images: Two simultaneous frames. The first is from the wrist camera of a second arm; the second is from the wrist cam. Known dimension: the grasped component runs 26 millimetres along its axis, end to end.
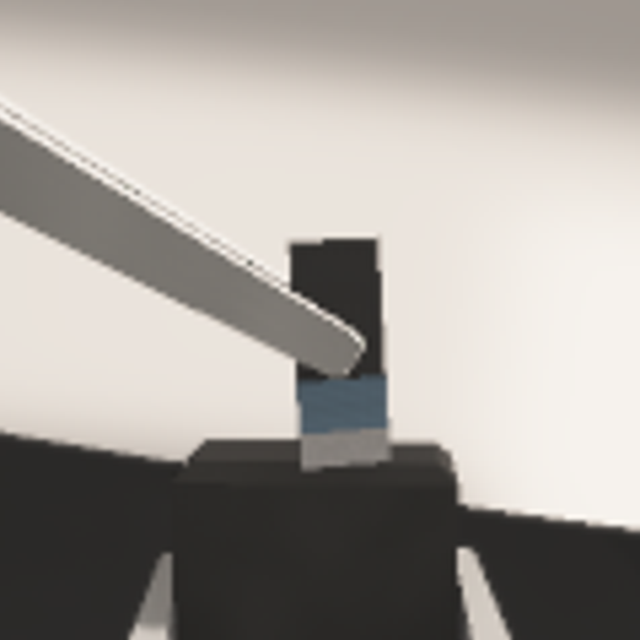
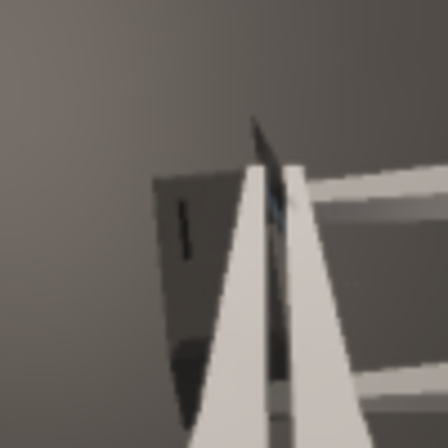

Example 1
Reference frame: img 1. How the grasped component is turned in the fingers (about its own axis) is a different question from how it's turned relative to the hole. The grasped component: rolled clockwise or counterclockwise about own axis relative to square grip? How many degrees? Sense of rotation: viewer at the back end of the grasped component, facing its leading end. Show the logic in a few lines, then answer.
Across its leading end, its midline runs from (301, 469) to (390, 460)
Square in the fingers, that would run from (300, 466) to (392, 463)
So it's rolled about 24° counterclockwise
So: 24° counterclockwise

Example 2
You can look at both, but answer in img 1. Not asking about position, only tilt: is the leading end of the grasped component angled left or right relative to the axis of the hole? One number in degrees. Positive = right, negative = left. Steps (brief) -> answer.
Leading end at (346, 464)
20 mm back along its center line: (336, 293)
If it were straight, that would be at (345, 293)
The difference has a component of 9.2 px left
At about 8.59 px/mm, that's 9.2 / 8.59 = 1.1 mm
Its back end leans asin(1.1 / 20) = 3° that way, so its leading end points right
So: 3

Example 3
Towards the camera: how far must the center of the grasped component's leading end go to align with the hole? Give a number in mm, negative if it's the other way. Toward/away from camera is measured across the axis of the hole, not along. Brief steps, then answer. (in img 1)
Img 1: leading end at (346, 464), hole at (358, 444)
Img 2: leading end at (277, 224), hole at (184, 229)
Let g be the gap along the axis, d the offset away from img 1's camera, and s the offset to the right in img 1
s ≈ -1.5 mm
In img 1 it looks -2.4 mm out along the axis: 0.98 g + 0.18 d = -2.4
In img 2 it looks 15.2 mm across the axis (right is positive): -1.0 d + 0.01 s = 15.2
Solving: g = 0.3 mm, d = -15.2 mm
So: -15.2

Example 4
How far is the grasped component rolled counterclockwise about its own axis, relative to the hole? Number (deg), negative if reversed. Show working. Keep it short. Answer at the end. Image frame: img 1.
Across its leading end, its midline runs from (301, 469) to (390, 460)
Matched to the hole, that would run from (300, 467) to (392, 462)
So it's rolled about 17° counterclockwise
So: 17
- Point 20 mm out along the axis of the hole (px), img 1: (357, 287)
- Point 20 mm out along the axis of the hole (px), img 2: (175, 164)
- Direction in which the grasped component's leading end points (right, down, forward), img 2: [0.03, 0.63, 0.77]
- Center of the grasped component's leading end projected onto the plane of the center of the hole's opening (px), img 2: (277, 225)
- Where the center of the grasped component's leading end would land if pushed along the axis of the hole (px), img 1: (346, 467)
